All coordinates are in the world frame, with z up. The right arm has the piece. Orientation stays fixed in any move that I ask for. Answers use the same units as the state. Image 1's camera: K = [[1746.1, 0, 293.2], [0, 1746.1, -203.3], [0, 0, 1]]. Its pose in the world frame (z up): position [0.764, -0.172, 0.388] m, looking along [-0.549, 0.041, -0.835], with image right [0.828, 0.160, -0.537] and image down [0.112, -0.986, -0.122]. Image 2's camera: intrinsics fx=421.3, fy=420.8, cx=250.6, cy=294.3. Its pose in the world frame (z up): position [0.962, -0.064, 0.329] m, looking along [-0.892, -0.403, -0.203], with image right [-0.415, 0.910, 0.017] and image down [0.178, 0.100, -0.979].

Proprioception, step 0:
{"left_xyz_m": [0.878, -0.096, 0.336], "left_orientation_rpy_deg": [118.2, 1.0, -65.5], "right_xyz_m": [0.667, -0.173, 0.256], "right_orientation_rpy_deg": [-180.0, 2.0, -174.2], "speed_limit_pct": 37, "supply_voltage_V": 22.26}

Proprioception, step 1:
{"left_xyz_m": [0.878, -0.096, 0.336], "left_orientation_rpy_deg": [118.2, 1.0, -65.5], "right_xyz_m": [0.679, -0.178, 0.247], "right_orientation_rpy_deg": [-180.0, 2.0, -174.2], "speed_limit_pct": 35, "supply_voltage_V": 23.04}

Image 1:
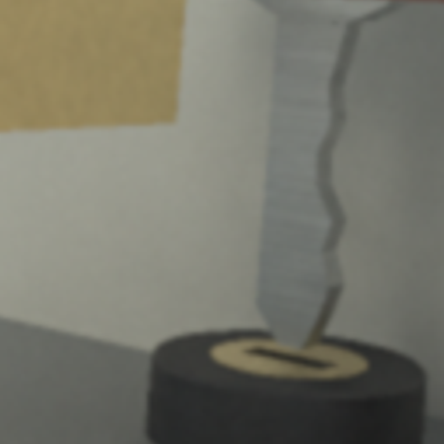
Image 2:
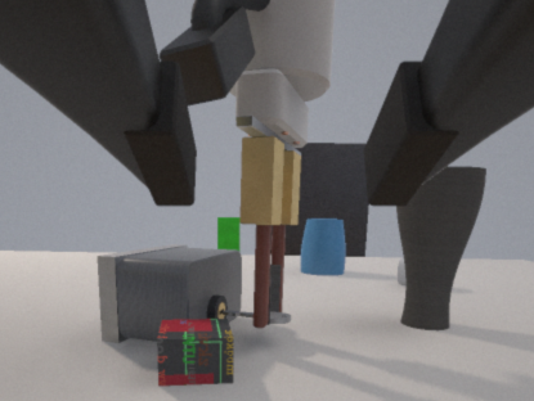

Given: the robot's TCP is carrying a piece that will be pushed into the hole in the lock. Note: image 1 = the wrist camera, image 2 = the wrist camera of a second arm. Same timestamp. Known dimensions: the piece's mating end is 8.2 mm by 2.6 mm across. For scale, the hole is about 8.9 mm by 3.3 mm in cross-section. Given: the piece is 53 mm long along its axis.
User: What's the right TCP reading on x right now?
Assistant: 0.679 m

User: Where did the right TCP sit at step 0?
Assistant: [0.667, -0.173, 0.256]
